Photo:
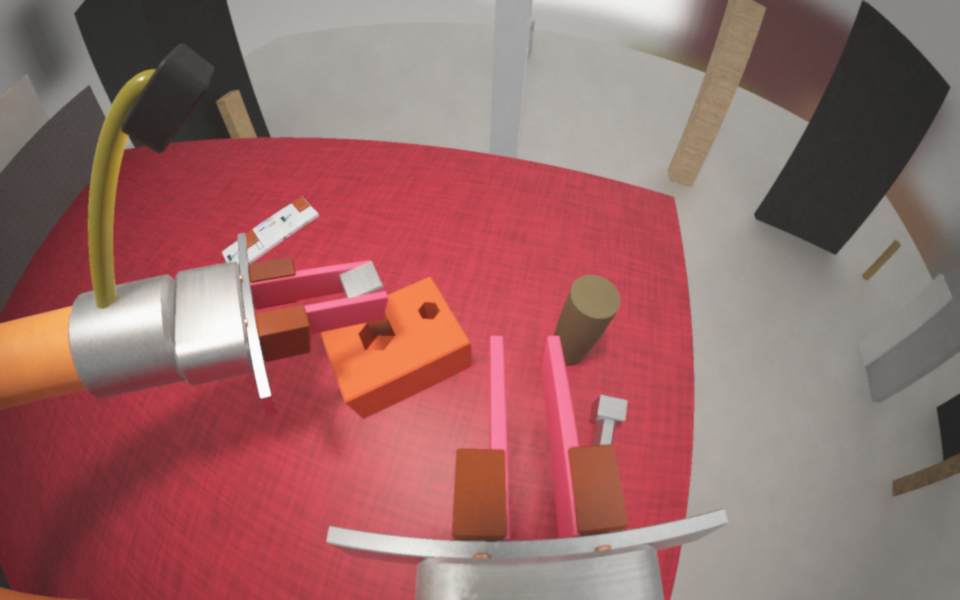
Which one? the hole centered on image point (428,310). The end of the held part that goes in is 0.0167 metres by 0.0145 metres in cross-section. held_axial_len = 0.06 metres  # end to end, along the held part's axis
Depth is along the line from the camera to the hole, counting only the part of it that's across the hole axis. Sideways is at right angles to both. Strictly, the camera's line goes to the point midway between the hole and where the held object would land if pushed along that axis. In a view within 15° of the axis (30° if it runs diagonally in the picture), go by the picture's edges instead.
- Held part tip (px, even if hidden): (380, 326)
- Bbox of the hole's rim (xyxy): [418, 302, 439, 319]
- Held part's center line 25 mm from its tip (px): (372, 309)
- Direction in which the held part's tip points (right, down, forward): [-0.02, 0.55, 0.84]
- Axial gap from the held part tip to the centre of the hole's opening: 1.9 mm
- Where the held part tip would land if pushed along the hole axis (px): (381, 327)

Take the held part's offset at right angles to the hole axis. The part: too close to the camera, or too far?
Too close
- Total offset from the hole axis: 39.6 mm
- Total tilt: 0°
